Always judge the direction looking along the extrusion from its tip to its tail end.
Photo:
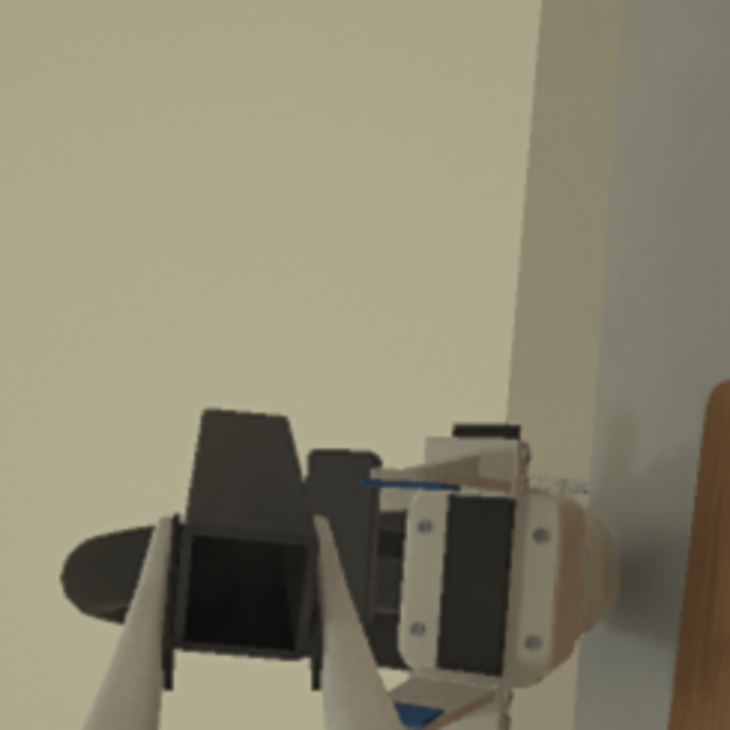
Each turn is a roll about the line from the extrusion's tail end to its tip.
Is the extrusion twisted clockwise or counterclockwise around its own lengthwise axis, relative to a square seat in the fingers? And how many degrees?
Counterclockwise, 5.9°
